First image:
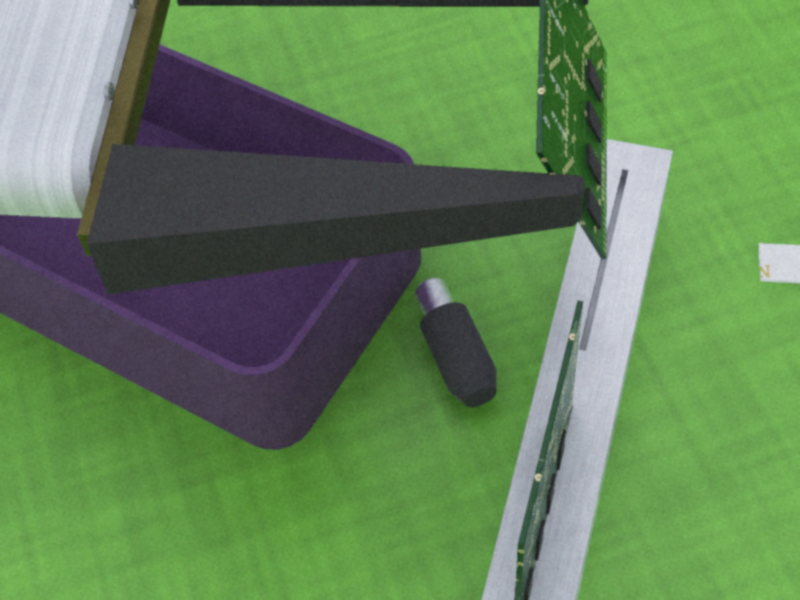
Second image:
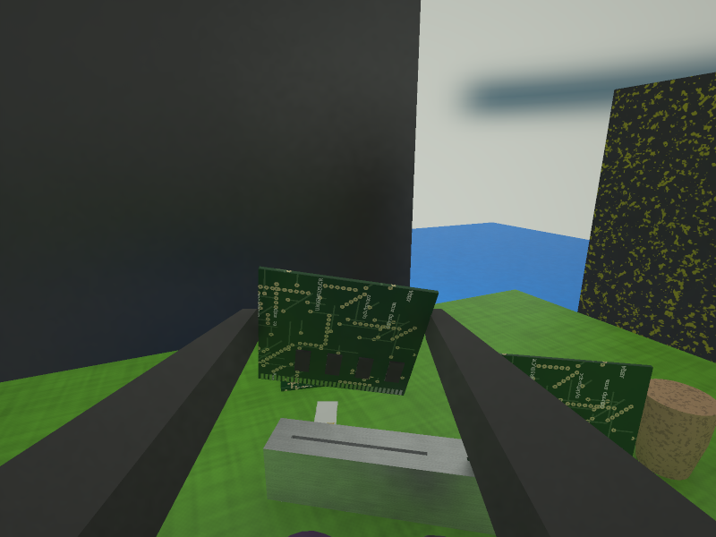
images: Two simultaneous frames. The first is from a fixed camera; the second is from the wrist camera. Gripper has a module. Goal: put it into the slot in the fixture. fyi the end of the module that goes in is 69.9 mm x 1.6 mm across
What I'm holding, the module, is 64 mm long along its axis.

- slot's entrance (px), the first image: (604, 256)

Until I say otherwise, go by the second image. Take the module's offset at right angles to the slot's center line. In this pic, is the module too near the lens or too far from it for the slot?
Too near

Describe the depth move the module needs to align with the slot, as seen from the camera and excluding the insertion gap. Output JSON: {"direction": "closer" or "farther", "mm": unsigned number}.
{"direction": "farther", "mm": 2.4}
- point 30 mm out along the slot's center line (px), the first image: (612, 198)

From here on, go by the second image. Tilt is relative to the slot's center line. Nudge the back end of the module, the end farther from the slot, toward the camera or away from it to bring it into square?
Away from it

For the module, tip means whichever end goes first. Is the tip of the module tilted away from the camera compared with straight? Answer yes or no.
yes
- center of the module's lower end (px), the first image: (604, 153)
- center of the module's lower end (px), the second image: (331, 386)

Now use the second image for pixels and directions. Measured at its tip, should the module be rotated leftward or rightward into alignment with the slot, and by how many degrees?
Rightward, 7.8°

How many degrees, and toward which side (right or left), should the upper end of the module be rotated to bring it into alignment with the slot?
7.8° to the left
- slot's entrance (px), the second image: (357, 444)
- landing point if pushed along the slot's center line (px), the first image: (596, 224)
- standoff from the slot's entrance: 3.61 cm
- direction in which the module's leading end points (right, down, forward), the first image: [0.38, 0.39, 0.84]

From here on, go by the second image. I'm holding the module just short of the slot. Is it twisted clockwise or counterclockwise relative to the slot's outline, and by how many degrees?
Counterclockwise, 10.0 degrees.

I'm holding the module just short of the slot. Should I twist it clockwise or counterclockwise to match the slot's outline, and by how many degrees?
Clockwise, 10.0 degrees.
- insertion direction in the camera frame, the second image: [0.00, 0.96, 0.27]
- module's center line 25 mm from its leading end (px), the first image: (581, 110)
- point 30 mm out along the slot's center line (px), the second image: (357, 393)
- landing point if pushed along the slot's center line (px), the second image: (333, 449)
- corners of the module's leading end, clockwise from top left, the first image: (602, 58), (607, 57), (606, 254), (601, 255)
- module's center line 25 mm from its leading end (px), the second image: (338, 349)
